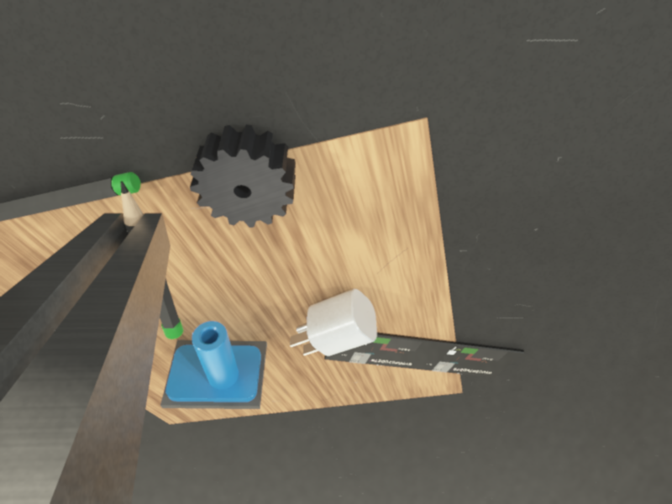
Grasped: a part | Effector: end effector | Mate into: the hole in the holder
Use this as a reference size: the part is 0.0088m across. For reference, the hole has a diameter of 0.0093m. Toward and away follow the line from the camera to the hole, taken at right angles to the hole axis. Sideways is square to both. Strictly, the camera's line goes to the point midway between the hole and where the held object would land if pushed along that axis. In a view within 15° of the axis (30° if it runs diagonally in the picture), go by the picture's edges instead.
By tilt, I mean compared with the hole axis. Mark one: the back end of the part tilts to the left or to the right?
right
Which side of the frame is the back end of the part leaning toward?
Right
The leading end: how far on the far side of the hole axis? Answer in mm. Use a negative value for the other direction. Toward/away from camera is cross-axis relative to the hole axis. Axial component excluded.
-3.5
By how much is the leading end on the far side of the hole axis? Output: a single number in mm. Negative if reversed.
-3.5
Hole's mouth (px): [209, 335]
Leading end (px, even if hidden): [174, 333]
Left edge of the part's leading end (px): [167, 335]
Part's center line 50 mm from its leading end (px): [148, 259]
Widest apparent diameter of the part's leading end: 15 px
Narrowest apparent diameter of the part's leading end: 11 px
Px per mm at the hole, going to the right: 2.0
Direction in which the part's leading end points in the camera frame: [-0.04, 0.73, 0.68]
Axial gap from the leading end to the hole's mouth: 20.3 mm
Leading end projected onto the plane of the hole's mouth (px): [183, 352]
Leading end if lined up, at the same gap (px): [202, 315]
